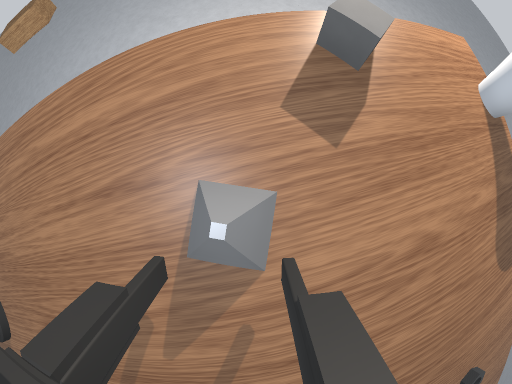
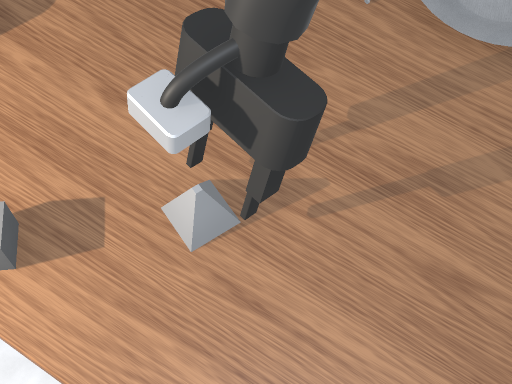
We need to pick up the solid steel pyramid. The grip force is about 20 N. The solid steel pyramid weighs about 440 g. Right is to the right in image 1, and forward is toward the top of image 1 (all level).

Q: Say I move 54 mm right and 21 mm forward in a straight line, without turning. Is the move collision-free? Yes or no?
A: No
